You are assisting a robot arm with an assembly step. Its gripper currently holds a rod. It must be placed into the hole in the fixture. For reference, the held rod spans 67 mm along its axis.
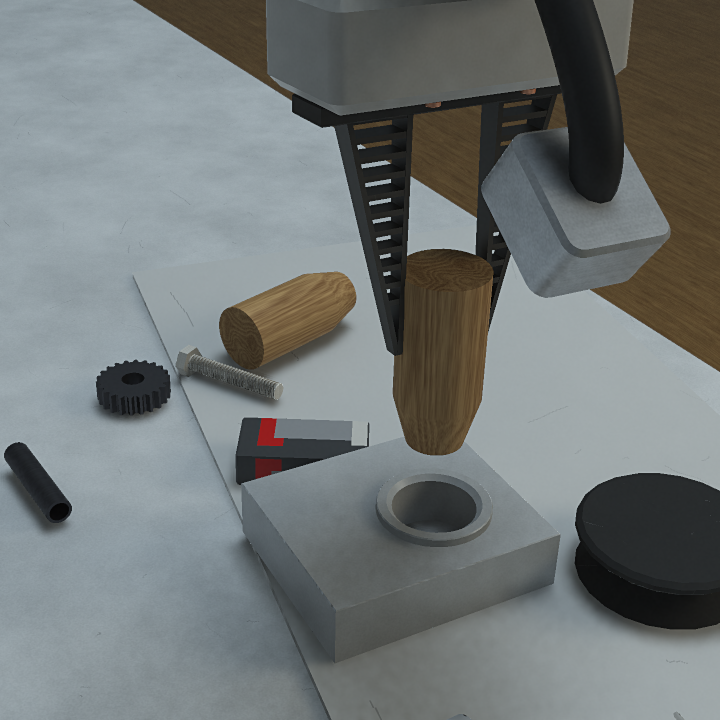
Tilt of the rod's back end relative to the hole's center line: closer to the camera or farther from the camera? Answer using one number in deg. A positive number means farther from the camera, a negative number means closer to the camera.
0

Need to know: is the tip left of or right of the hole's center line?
left

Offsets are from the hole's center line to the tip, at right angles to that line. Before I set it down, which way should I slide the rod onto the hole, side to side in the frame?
Right

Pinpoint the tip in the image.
[434, 438]

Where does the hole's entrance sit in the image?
[434, 502]

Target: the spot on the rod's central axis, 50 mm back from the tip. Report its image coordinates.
[442, 315]

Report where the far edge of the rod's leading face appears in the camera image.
[435, 422]

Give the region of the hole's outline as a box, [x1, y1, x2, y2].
[392, 476, 476, 529]

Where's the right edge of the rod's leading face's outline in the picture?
[463, 440]

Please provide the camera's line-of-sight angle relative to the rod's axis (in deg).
55 degrees

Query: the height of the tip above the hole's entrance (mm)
28 mm

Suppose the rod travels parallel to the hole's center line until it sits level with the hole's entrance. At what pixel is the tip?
[429, 502]

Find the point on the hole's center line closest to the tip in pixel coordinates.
[438, 438]
